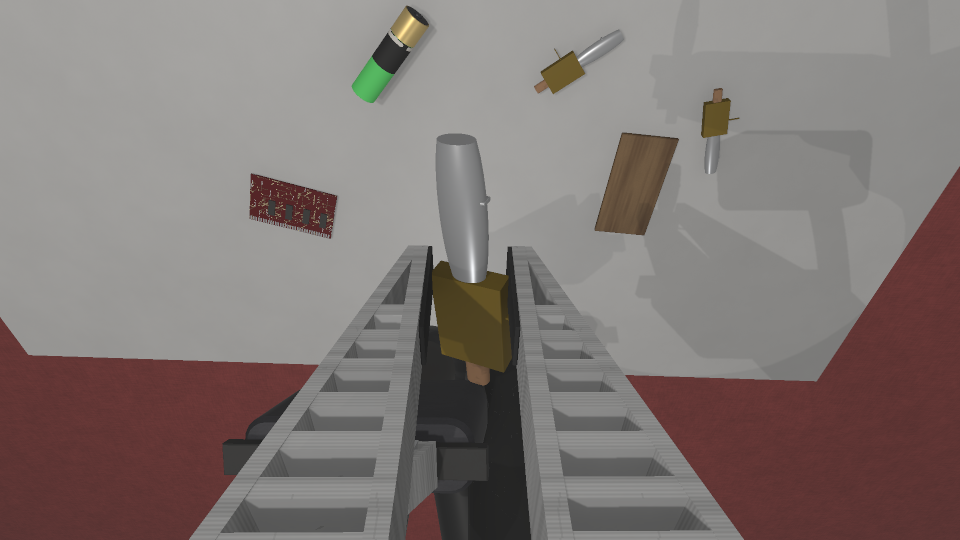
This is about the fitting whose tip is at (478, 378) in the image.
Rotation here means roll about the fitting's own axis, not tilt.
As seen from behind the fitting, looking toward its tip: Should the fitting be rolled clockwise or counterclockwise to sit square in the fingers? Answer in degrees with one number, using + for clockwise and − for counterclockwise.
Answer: -25
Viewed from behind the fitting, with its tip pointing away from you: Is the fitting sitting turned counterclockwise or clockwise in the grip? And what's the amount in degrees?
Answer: clockwise, 25 degrees
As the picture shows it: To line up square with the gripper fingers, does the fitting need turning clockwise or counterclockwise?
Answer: counterclockwise
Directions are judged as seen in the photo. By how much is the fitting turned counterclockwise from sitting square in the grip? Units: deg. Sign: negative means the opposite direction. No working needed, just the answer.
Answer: -25
